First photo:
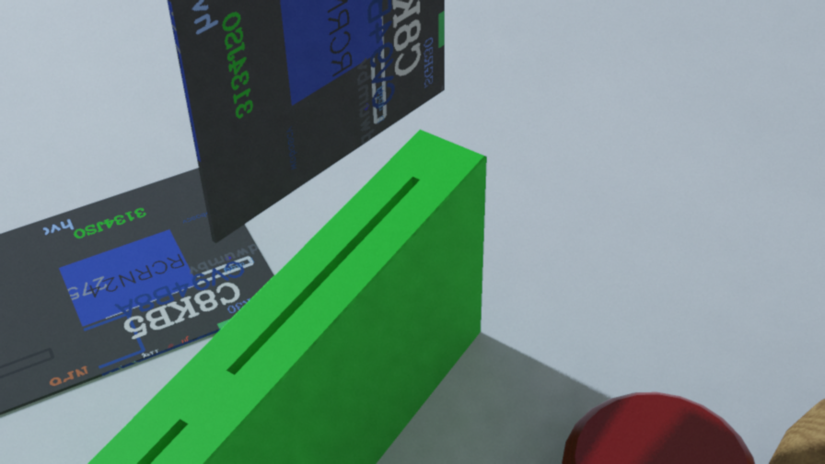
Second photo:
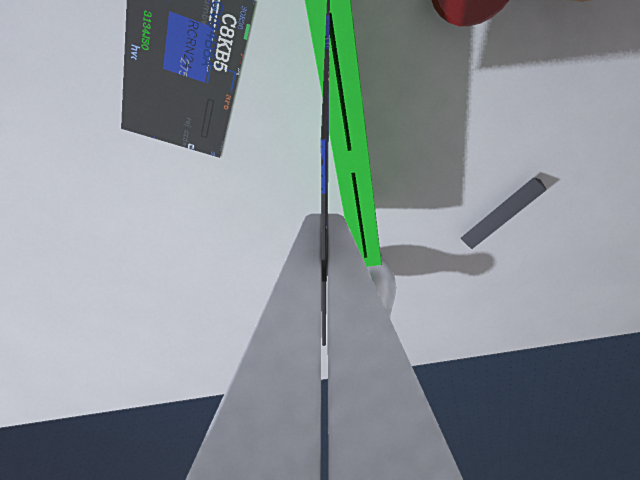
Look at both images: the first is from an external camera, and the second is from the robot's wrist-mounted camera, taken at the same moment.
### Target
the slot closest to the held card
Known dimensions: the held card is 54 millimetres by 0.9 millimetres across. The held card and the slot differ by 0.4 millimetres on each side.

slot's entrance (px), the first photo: (330, 267)
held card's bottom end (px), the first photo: (336, 161)
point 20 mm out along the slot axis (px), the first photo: (322, 183)
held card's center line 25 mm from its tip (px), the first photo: (326, 38)
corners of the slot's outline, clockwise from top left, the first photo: (410, 178), (418, 181), (236, 372), (228, 368)
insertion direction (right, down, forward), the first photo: [0.02, 0.71, 0.71]
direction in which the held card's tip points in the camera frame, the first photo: [0.02, 0.73, 0.69]
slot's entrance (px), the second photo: (340, 89)
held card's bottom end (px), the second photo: (327, 87)
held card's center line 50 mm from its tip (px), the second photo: (326, 165)
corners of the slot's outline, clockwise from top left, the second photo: (326, 14), (331, 14), (351, 149), (347, 150)
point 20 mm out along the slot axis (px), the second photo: (342, 113)
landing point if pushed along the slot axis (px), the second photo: (327, 69)
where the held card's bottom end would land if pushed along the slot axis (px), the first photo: (342, 230)
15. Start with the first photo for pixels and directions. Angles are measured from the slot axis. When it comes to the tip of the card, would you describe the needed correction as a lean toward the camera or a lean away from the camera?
Away
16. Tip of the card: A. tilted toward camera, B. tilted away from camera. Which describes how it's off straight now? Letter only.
A
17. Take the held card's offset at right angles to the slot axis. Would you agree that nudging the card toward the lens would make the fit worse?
No
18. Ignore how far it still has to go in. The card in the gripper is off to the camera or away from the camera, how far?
Away from the camera, 8.9 mm.
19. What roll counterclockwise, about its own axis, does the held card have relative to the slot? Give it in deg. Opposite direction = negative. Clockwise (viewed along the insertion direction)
-10
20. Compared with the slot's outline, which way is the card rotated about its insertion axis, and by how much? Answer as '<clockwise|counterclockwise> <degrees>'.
clockwise 10
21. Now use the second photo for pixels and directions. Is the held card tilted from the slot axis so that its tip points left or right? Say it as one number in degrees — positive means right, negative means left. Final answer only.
1
